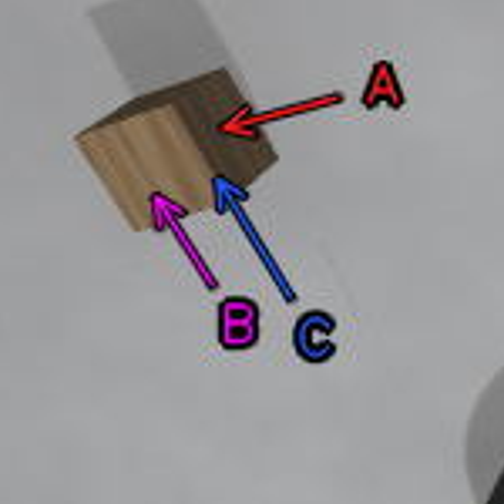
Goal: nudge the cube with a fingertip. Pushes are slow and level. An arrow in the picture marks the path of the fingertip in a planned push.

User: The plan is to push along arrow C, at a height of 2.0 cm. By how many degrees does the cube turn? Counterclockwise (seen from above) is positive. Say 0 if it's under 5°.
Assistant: 27
